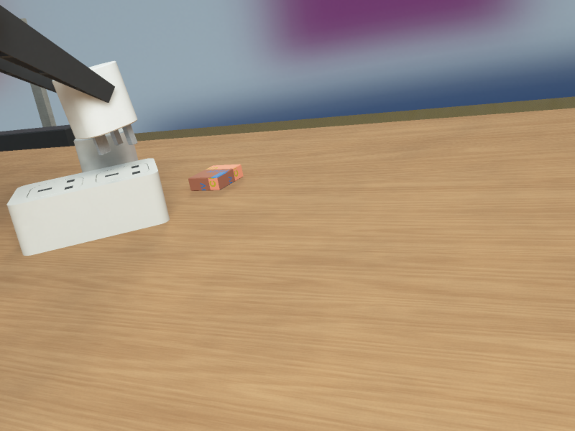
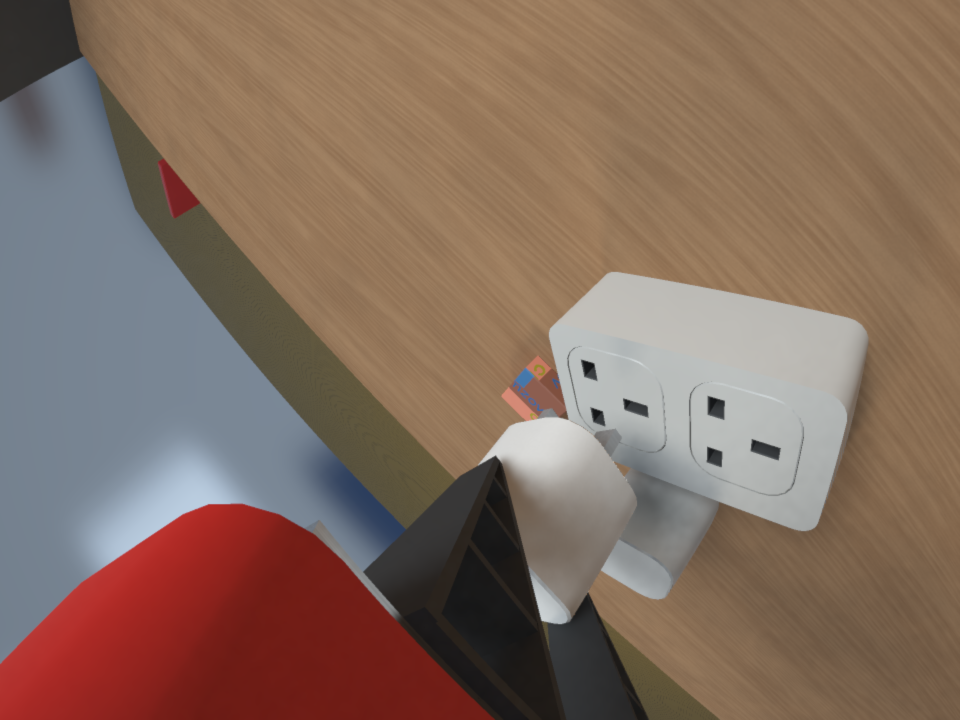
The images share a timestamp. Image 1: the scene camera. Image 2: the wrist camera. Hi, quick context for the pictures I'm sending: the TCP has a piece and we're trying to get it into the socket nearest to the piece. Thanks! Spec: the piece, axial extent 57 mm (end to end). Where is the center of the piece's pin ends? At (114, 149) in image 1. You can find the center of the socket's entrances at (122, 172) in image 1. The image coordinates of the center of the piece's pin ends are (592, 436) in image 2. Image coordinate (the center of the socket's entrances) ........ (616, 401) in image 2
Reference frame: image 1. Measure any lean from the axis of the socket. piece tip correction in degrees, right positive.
-7
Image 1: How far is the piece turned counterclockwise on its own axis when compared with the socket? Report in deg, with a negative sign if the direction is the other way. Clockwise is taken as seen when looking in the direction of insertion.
27
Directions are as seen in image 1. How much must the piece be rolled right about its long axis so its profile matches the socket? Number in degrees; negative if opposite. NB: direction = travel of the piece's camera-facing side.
-27
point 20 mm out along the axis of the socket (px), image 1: (115, 145)
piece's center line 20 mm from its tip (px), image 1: (104, 122)
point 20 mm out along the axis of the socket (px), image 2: (584, 440)
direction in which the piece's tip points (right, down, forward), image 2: [0.56, -0.60, 0.57]
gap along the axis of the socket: 17.3 mm
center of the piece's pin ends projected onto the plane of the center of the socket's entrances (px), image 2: (619, 402)
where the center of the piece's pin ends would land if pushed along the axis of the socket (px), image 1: (120, 172)
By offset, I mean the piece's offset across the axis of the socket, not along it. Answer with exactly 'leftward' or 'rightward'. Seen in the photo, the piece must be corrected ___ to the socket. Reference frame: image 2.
leftward
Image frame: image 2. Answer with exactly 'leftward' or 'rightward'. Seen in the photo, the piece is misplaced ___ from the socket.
rightward
